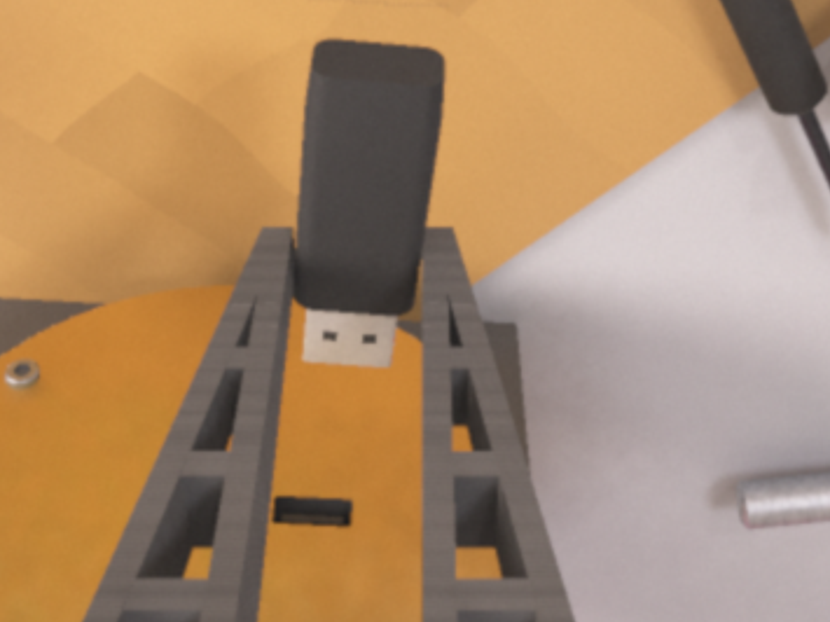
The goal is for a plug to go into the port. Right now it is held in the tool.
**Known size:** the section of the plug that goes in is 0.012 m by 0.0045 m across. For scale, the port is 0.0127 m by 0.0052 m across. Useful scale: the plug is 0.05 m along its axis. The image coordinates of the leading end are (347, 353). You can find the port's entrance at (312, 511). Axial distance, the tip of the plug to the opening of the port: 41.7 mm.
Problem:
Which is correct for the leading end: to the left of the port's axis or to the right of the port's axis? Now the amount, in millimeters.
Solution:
right, 4 mm
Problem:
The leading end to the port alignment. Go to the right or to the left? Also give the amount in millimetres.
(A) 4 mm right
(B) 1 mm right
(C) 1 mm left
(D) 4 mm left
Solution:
D
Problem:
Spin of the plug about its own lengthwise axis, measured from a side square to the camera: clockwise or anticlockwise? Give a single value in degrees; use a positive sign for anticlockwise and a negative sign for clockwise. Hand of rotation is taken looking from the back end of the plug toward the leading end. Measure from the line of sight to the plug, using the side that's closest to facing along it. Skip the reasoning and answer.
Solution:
2
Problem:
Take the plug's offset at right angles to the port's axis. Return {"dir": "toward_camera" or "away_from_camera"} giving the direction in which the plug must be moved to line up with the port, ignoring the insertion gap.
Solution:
{"dir": "away_from_camera"}
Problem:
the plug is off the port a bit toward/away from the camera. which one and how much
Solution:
toward, 4 mm
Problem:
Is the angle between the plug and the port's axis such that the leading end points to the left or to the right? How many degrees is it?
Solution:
left, 2°
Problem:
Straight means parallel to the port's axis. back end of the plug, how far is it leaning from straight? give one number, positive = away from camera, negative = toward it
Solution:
-2°
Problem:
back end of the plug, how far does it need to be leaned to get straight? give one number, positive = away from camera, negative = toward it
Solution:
+2°
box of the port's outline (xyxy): [271, 495, 353, 527]
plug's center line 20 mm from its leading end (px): (358, 248)
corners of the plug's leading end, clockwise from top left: (305, 337), (391, 343), (390, 369), (302, 362)
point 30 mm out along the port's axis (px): (318, 384)
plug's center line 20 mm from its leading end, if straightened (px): (354, 245)
